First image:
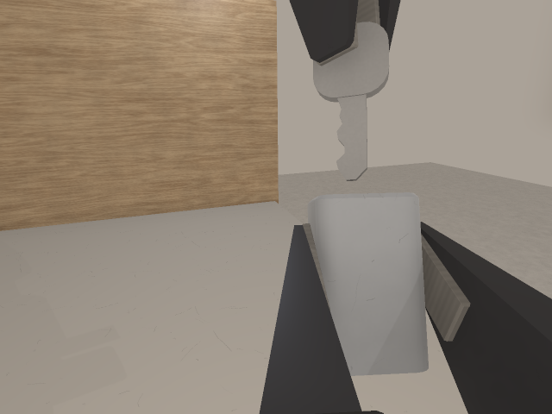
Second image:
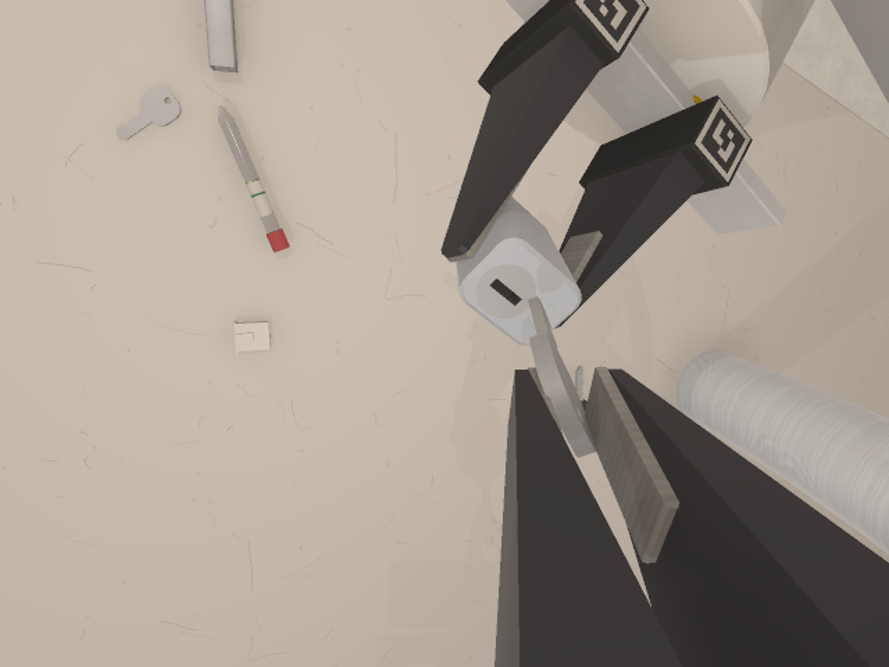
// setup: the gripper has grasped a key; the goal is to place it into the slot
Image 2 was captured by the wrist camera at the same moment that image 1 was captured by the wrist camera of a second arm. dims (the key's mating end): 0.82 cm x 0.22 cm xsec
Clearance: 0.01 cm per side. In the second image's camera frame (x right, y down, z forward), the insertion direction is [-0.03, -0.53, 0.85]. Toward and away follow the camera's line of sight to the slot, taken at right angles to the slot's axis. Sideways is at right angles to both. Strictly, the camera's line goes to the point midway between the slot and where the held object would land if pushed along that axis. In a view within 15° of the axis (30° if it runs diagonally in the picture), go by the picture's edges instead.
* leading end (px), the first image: (351, 180)
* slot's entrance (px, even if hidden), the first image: (370, 197)
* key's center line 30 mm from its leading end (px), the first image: (350, 70)
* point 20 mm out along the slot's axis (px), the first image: (367, 125)
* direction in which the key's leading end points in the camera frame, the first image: [-0.01, 1.00, -0.09]
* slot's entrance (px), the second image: (505, 292)
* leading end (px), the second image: (537, 306)
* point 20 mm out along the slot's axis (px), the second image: (518, 337)
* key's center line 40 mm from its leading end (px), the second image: (571, 421)
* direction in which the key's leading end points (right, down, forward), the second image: [0.02, -0.52, 0.86]
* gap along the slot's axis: 4 mm
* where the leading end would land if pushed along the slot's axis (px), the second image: (534, 297)
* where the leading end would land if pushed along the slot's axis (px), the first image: (351, 196)
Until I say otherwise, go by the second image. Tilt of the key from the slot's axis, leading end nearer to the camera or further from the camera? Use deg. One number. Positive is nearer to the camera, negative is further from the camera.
-2
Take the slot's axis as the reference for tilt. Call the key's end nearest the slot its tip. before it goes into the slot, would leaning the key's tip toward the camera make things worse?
no
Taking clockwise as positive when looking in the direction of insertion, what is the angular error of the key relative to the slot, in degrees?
21°
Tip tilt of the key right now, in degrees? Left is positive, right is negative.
-2°
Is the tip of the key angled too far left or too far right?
Too far right
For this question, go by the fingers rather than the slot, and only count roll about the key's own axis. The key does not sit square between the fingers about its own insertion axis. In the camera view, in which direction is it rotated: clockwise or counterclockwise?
Counterclockwise
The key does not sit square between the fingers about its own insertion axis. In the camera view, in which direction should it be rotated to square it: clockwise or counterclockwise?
Clockwise
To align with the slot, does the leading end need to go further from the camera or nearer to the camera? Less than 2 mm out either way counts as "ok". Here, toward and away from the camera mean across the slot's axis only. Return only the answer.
nearer
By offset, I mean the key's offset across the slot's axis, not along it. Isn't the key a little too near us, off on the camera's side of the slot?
No
